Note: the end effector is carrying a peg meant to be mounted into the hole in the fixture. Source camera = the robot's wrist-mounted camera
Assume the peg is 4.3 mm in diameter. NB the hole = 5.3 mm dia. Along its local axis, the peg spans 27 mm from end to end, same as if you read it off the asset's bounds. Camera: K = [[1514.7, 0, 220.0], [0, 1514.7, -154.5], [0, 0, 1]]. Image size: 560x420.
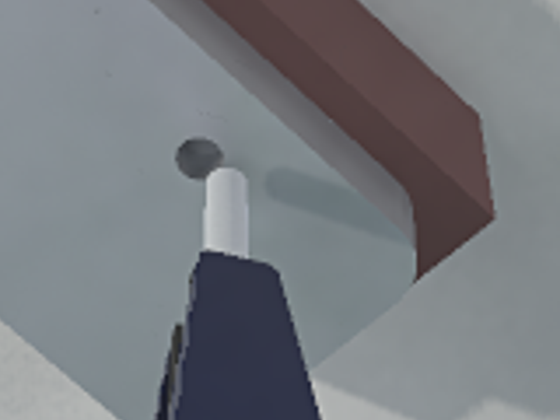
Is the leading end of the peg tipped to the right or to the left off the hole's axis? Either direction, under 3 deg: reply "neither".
left

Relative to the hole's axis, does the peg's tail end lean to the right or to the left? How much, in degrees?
5 deg right

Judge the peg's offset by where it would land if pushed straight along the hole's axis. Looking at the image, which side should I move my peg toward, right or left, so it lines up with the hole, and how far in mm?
Left, 3 mm

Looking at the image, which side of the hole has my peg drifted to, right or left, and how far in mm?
Right, 3 mm

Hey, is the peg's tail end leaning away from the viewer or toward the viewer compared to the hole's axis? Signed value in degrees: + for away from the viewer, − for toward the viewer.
-1

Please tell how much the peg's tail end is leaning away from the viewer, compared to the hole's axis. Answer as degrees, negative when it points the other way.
-1

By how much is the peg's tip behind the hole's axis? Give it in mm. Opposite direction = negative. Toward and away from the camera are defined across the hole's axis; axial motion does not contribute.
0
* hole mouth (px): [199, 159]
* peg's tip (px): [226, 185]
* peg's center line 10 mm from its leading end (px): [226, 238]
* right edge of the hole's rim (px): [223, 163]
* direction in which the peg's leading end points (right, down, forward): [0.00, -0.32, 0.95]
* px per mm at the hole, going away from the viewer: 8.0
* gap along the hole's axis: 4 mm
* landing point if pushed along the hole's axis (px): [229, 165]
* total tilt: 5 deg
